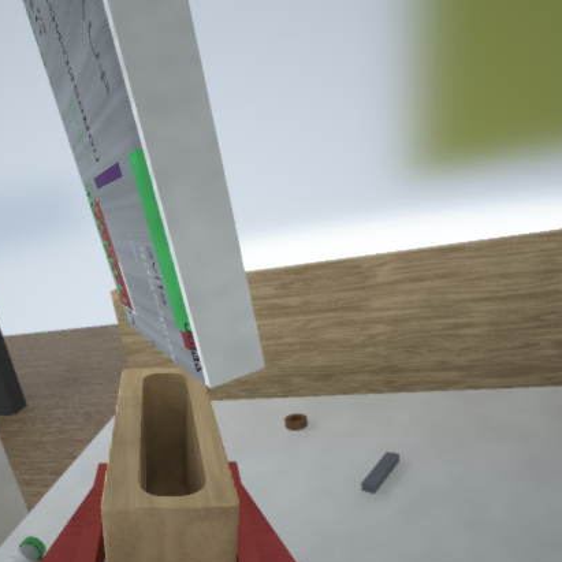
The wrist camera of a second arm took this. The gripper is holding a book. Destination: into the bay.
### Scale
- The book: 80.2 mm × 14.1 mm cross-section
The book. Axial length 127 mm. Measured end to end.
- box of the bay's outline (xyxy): [139, 372, 205, 496]
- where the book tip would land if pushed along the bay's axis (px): (179, 425)
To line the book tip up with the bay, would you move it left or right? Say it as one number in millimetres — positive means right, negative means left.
-3.5
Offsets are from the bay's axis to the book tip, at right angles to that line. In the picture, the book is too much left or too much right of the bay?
Too much right
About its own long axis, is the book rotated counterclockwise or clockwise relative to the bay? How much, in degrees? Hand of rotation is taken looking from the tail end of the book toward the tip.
counterclockwise, 15 deg
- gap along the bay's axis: 26.6 mm
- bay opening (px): (167, 419)
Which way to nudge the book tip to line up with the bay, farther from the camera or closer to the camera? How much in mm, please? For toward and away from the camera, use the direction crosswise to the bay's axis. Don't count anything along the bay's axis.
farther, 4.4 mm
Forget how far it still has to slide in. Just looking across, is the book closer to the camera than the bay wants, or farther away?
closer
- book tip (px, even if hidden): (178, 337)
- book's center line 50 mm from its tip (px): (120, 135)
